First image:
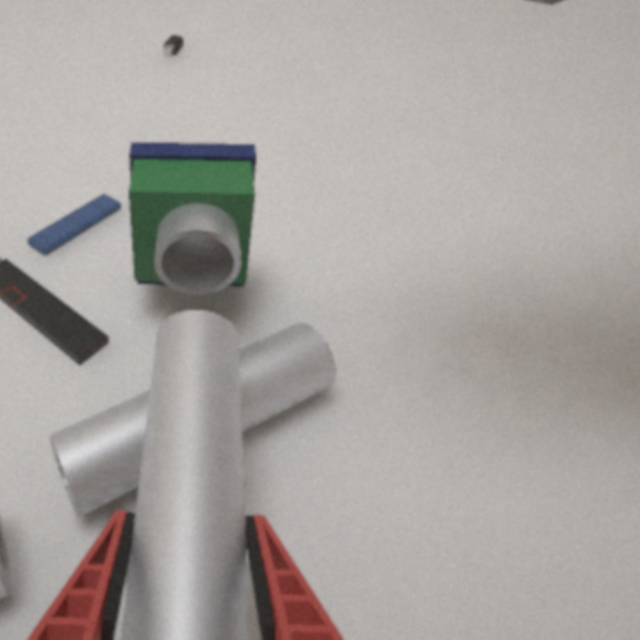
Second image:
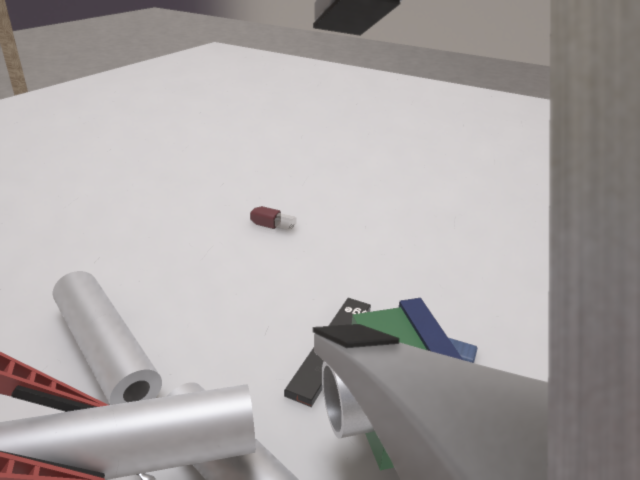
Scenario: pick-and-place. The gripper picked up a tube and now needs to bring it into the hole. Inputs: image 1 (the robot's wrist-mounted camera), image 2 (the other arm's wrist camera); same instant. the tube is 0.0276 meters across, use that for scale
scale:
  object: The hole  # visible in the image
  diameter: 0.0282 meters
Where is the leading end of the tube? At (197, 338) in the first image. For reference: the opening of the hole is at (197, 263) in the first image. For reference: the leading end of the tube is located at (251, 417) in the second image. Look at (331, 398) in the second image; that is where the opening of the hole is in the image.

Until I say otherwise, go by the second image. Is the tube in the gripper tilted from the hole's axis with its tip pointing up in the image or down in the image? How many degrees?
Down, 1°
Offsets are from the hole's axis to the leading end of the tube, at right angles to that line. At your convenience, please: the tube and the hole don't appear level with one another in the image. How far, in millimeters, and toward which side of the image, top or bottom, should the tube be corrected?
Toward the top, 2 mm
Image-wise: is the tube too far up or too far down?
Too far down
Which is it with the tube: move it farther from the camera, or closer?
Move it closer to the camera, 2 mm.
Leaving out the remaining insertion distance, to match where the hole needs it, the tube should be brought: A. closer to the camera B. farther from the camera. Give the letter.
A
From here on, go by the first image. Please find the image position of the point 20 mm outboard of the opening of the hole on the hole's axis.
(197, 301)
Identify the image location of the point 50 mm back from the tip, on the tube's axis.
(191, 485)
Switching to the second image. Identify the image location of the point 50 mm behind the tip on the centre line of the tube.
(125, 438)
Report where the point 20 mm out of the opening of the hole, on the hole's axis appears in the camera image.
(286, 406)
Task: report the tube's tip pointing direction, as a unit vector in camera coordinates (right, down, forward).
[0.97, -0.09, 0.22]
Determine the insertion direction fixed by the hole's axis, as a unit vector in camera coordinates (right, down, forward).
[0.96, -0.11, 0.24]
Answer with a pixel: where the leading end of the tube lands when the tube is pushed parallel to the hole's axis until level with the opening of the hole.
(331, 402)
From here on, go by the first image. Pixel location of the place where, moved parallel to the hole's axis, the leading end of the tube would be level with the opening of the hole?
(197, 268)
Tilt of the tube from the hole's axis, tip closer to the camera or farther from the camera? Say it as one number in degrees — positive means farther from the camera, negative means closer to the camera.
0
